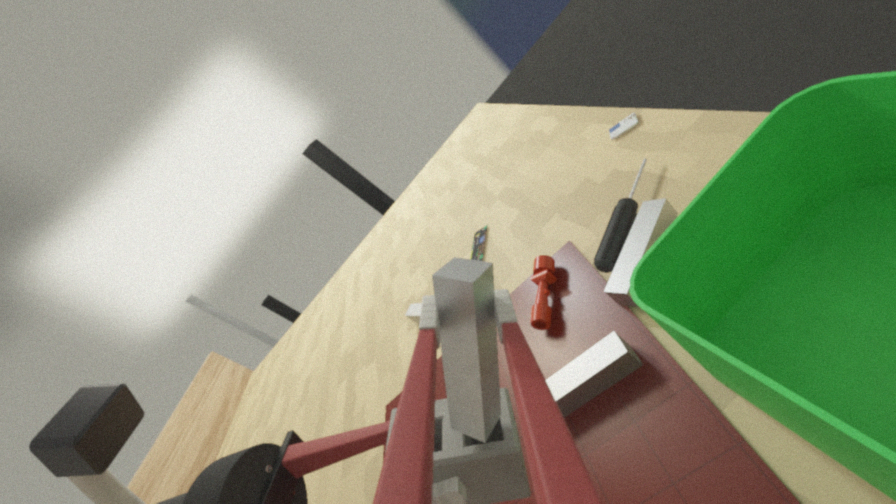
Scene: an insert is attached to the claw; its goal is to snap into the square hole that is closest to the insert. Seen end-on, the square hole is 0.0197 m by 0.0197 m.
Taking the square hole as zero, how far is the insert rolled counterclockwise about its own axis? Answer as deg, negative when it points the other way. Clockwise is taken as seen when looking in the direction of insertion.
-30.7
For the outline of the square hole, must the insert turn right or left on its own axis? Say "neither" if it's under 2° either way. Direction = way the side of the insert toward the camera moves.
Right
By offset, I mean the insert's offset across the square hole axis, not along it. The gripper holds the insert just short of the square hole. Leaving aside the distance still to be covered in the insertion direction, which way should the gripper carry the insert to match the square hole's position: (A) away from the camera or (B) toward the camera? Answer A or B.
A
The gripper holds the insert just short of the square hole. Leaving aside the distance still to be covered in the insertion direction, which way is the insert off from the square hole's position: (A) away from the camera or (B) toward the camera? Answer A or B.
B
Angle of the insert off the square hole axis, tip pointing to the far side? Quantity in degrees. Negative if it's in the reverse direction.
-1.5
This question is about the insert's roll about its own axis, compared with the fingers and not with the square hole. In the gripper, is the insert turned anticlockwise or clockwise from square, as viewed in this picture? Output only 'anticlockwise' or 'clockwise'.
clockwise
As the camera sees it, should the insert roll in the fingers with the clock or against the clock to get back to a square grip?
against the clock
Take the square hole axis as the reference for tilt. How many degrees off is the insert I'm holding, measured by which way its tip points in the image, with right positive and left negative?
-8.9°
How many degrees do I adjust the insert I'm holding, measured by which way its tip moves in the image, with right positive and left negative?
8.9°
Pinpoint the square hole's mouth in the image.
[482, 425]
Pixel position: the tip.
[476, 421]
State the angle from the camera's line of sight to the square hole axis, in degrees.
40.0°
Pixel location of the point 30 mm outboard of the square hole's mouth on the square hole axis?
[469, 384]
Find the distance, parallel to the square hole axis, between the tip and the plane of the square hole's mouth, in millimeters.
5 mm
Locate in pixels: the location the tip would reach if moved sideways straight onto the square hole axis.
[480, 418]
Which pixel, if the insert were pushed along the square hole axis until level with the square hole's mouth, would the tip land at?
[478, 428]
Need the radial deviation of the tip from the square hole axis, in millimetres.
3 mm
